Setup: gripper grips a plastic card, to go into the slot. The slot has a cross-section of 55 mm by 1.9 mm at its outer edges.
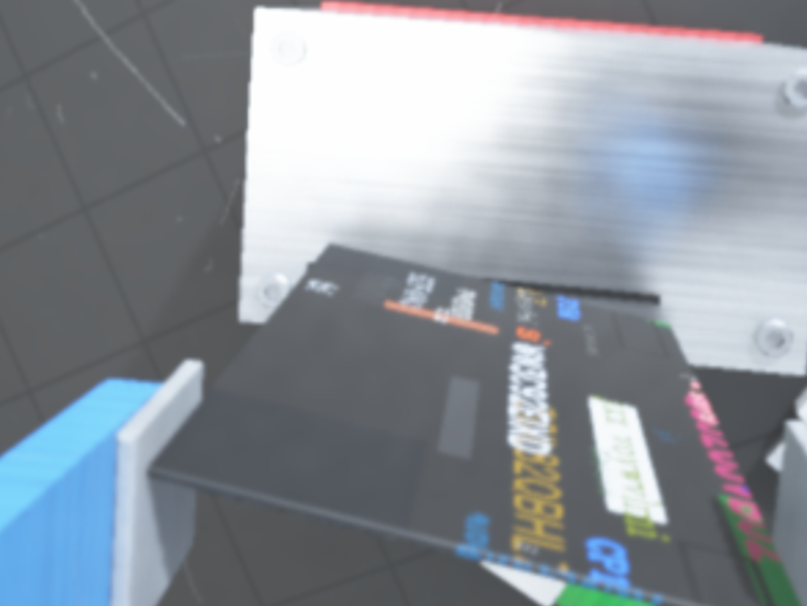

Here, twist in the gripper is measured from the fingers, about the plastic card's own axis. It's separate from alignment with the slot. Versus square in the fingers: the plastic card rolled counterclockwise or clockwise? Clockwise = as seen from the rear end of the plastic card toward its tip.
clockwise

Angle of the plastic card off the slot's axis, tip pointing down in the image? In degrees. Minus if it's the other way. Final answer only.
0

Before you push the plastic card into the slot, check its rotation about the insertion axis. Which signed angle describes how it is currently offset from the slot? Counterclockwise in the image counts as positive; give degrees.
-8°

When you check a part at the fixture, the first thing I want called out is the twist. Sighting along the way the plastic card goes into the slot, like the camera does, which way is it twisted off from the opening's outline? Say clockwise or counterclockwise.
clockwise
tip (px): (497, 285)
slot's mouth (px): (481, 283)
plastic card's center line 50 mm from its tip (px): (488, 397)
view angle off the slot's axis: 14°
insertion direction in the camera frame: [0.08, -0.11, 0.99]
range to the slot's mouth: 17.6 cm
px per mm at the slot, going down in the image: 6.3
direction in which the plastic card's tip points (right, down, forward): [0.08, -0.11, 0.99]

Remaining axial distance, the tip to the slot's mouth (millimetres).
Hard to tell from nearly end-on: probably 0 to 10 mm. A look from the side would settle it.
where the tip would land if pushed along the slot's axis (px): (497, 285)
